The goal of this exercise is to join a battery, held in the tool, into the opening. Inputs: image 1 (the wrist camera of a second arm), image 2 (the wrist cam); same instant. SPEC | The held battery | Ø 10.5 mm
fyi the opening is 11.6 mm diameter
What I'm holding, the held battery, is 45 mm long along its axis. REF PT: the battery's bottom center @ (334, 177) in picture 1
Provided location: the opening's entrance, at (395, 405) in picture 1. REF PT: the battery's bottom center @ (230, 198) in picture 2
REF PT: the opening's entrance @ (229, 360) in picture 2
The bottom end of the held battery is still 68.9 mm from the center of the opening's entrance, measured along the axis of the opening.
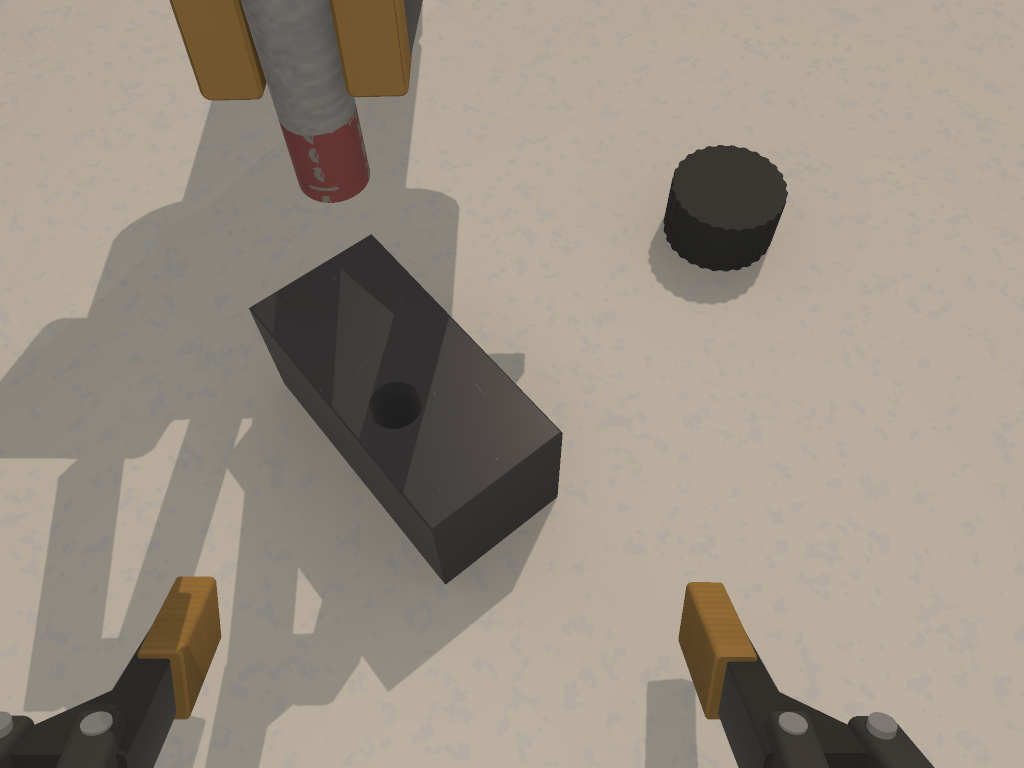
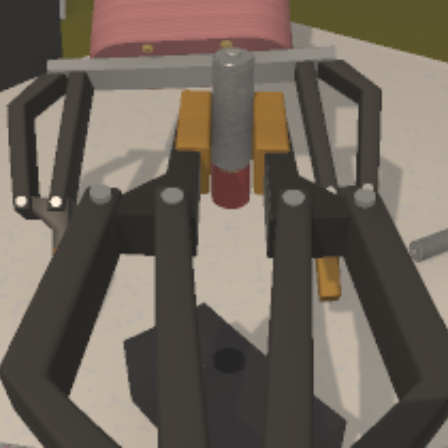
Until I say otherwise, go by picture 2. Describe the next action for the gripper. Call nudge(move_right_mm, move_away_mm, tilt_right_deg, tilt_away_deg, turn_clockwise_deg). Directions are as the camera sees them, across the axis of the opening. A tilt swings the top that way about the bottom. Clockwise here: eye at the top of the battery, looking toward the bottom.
nudge(0.0, -0.1, 0, 0, 0)
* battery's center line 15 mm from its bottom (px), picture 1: (313, 96)
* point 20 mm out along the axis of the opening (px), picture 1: (382, 355)
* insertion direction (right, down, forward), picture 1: [0.01, 0.51, 0.86]
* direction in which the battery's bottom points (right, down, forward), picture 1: [0.01, 0.51, 0.86]
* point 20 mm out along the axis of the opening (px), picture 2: (229, 320)
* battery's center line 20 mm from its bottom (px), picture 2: (231, 137)
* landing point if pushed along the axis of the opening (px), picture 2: (229, 359)
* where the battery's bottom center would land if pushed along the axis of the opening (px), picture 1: (395, 405)
